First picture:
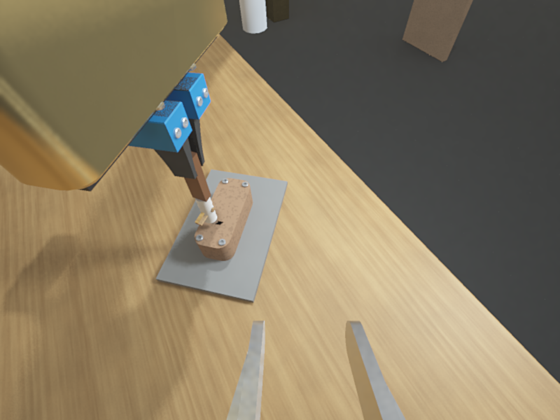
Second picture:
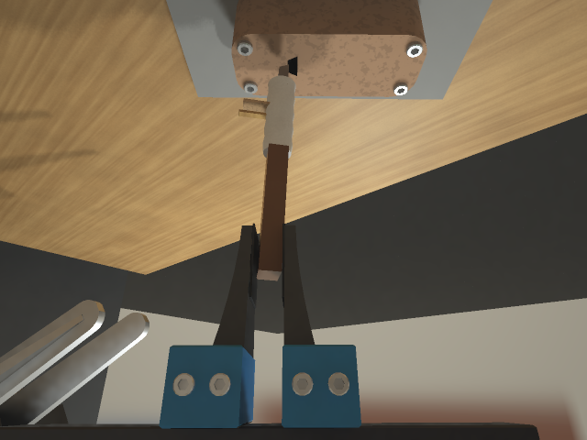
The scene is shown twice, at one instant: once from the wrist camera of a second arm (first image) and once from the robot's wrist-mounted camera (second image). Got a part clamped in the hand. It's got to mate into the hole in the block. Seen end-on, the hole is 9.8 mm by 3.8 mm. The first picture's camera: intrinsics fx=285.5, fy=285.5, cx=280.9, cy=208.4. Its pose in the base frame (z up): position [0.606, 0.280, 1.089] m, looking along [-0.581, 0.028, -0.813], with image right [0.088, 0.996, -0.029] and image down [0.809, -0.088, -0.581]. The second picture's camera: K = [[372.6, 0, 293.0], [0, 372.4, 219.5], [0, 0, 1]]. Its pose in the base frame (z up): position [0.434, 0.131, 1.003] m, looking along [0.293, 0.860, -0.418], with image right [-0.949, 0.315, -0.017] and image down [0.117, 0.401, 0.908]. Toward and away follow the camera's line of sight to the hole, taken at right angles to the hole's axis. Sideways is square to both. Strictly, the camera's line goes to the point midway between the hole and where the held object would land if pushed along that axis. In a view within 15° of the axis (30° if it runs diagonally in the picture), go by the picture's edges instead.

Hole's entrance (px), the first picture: (217, 222)
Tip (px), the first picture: (211, 221)
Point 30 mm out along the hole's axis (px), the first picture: (209, 201)
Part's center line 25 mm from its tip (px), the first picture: (205, 204)
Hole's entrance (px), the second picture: (292, 66)
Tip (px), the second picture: (282, 72)
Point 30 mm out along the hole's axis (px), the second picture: (291, 128)
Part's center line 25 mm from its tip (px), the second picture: (278, 127)
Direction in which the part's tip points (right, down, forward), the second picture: [0.04, -0.92, 0.38]
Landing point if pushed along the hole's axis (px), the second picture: (283, 61)
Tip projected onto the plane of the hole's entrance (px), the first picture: (213, 225)
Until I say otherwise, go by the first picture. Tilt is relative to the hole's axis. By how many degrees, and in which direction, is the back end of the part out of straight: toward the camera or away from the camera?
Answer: 3°, toward the camera
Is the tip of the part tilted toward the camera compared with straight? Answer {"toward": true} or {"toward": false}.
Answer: {"toward": false}
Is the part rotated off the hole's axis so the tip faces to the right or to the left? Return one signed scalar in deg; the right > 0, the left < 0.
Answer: -1
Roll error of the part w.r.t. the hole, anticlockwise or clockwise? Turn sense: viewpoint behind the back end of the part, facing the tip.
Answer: Clockwise
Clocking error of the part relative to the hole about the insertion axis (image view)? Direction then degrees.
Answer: CW 9 deg
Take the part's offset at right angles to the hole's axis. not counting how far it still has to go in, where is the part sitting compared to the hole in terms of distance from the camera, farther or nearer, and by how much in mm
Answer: nearer, 1.3 mm
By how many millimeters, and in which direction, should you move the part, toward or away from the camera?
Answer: 1.3 mm away from the camera
